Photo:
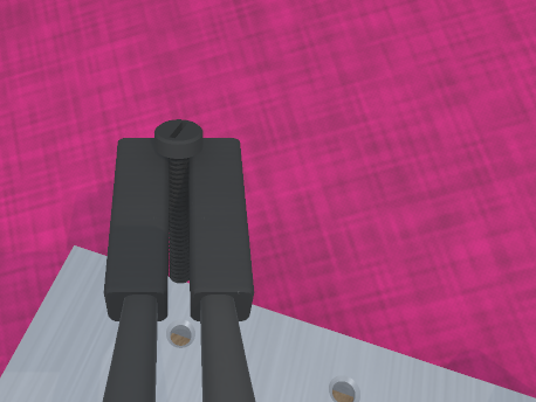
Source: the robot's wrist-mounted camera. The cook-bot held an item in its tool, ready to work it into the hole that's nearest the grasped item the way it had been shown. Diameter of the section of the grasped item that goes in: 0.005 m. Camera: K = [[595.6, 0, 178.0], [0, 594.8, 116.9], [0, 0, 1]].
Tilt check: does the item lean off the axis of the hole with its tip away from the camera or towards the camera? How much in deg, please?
Towards, 18°

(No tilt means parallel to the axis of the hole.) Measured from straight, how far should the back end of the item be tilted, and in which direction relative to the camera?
18°, toward the camera
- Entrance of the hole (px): (180, 333)
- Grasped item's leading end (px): (180, 276)
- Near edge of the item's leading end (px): (180, 284)
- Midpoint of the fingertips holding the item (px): (178, 155)
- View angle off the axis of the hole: 24°
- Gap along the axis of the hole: 30.1 mm
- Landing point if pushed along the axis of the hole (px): (180, 333)
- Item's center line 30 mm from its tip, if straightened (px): (180, 196)
